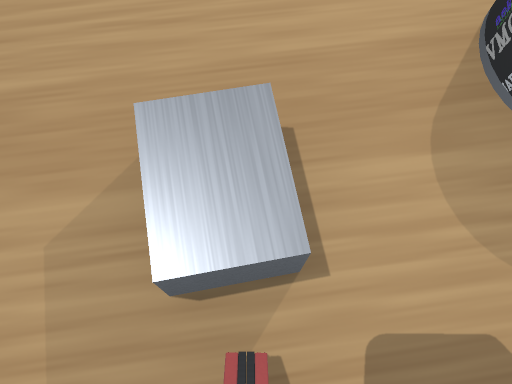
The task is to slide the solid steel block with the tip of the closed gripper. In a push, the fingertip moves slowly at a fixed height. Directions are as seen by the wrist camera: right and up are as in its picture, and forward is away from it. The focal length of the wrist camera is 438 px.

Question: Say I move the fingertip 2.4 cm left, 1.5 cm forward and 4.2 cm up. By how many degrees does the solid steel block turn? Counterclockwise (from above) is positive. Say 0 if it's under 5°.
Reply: -30

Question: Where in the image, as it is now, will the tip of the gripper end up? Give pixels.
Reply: [172, 219]

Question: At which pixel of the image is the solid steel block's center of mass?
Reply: [219, 190]

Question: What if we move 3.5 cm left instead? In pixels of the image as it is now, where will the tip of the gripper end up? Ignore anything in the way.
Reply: [123, 366]

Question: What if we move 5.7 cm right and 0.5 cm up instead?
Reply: [443, 350]

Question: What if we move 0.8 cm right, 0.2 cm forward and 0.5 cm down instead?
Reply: [272, 382]
